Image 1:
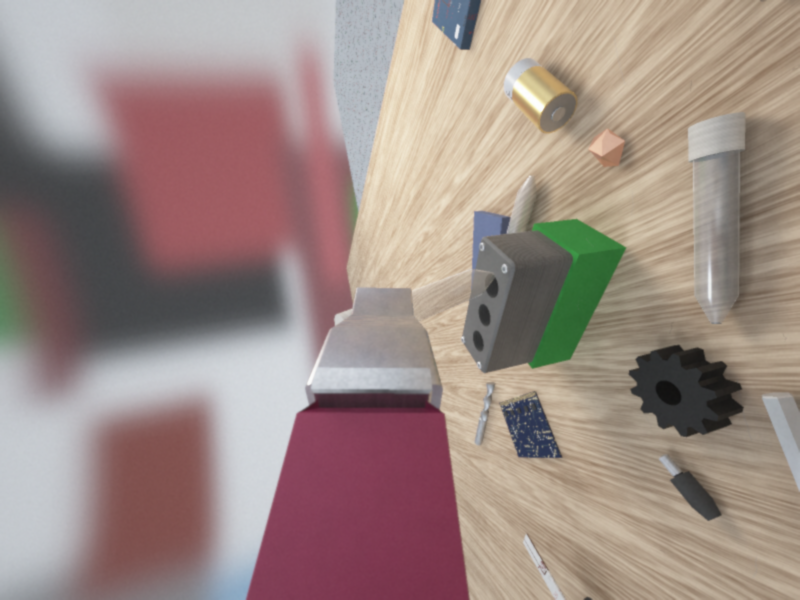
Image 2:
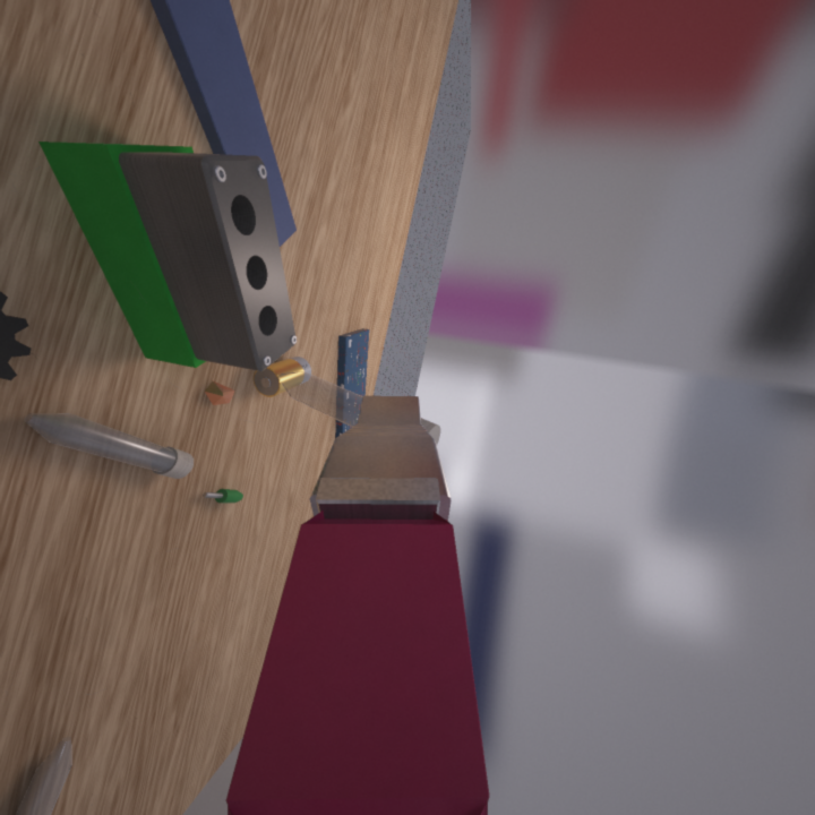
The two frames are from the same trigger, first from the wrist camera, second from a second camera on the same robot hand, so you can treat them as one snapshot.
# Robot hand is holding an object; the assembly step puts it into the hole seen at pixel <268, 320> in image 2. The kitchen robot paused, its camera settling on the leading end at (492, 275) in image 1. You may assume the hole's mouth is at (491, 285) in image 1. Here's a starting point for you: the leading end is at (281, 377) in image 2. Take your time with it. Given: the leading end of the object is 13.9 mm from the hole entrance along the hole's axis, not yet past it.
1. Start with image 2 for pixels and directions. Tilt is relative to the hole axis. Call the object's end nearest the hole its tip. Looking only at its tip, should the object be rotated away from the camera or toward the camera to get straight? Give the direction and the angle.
Toward the camera, 14.0°
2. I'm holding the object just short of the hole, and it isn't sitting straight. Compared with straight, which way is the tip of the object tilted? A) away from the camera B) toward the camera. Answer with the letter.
A
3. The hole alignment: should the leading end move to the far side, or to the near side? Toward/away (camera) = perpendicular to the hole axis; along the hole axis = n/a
far side
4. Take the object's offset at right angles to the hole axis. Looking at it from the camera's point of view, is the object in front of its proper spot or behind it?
front
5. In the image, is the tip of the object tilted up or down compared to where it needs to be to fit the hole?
up
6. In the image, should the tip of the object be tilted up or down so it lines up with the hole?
down
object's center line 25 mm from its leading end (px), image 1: (456, 289)
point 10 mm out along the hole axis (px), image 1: (476, 288)
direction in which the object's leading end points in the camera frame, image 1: [0.83, -0.31, 0.46]
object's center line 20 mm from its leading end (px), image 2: (310, 390)
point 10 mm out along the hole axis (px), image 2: (285, 323)
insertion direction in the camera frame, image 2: [-0.96, -0.19, 0.20]
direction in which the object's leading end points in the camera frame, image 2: [-0.84, -0.35, 0.41]
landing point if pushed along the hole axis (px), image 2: (257, 372)
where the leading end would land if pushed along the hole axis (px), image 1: (515, 271)
